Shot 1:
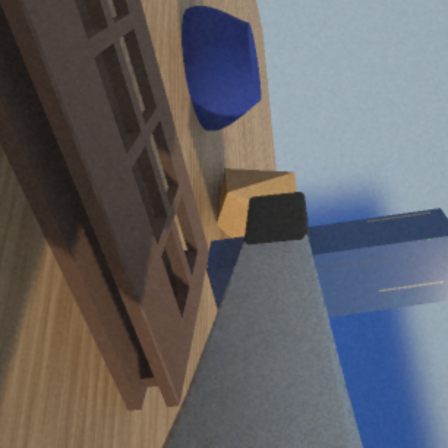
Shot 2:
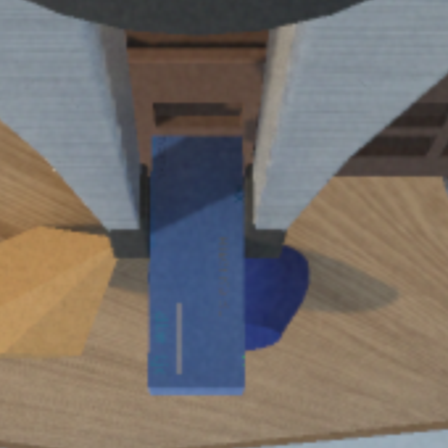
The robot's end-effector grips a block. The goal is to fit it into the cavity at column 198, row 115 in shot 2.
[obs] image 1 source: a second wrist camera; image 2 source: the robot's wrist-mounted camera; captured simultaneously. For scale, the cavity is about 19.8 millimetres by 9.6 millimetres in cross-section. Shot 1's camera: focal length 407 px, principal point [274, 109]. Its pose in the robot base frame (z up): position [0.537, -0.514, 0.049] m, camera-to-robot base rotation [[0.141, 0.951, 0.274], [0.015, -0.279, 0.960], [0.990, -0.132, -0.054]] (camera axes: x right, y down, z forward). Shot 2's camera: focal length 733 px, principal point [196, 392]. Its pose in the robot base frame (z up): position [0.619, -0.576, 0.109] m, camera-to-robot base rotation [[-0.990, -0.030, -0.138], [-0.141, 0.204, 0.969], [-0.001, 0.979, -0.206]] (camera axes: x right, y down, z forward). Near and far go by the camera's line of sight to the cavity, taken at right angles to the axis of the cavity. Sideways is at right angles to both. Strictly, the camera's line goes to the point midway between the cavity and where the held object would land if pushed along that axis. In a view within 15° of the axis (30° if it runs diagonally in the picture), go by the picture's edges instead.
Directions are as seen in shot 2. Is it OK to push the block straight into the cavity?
No. Tilt the block's tail end 2° towards the camera, pivoting on its tip. Shift the block 5.2 mm away from the camera. Then push it straight in.
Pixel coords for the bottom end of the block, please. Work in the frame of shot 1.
[216, 286]
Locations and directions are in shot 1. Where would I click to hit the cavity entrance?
[176, 273]
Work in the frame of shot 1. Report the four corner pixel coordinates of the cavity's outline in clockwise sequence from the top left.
[171, 227], [189, 286], [182, 319], [161, 256]
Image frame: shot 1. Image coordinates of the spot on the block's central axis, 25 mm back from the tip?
[325, 271]
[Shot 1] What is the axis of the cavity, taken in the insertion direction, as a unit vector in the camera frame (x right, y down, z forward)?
[-0.99, 0.13, 0.05]
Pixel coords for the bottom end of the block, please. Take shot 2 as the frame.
[197, 146]
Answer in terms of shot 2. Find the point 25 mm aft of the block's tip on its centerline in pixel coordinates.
[196, 258]
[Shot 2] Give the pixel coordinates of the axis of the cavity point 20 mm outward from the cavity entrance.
[198, 198]
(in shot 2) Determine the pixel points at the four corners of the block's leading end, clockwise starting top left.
[151, 135], [242, 135], [240, 156], [153, 155]
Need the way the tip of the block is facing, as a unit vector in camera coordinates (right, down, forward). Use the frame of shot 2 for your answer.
[0.00, -0.99, 0.17]
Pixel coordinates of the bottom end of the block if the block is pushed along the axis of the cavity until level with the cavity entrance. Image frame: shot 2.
[197, 101]
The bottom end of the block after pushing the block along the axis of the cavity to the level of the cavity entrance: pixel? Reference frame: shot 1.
[172, 291]
